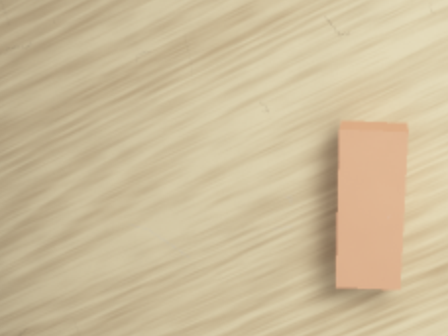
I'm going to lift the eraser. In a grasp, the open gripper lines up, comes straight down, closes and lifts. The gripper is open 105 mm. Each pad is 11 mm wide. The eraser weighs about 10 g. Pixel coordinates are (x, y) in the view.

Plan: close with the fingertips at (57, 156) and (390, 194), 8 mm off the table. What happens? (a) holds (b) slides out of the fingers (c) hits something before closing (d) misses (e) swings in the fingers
c
